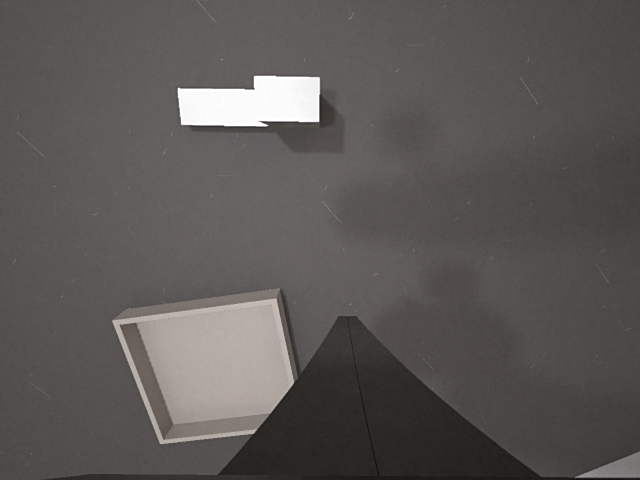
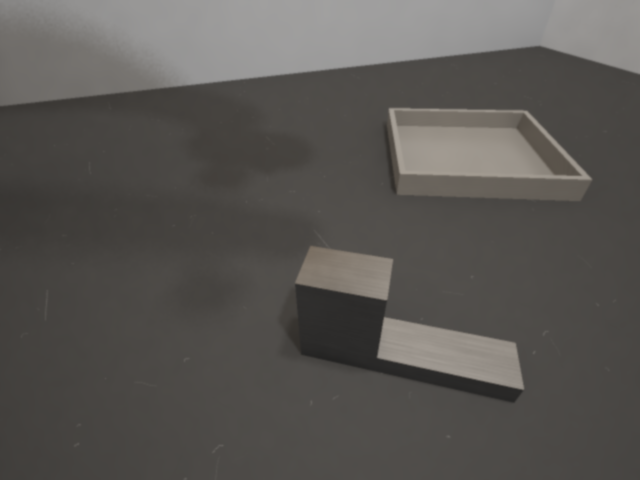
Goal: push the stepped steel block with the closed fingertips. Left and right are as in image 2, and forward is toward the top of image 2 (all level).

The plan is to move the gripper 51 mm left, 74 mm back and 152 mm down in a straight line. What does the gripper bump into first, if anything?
Nothing
